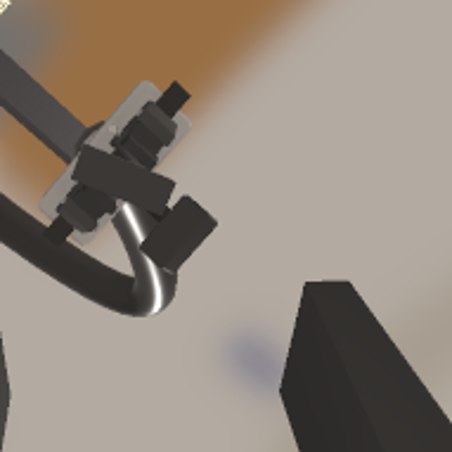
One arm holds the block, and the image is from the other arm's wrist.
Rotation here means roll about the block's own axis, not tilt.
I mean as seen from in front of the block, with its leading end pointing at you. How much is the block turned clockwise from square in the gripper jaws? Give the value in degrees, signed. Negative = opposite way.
-19
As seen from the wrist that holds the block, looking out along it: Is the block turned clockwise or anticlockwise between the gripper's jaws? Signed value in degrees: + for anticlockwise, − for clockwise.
-19
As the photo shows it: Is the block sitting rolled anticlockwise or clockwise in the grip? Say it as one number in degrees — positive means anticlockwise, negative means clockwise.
19
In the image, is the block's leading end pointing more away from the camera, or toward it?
toward
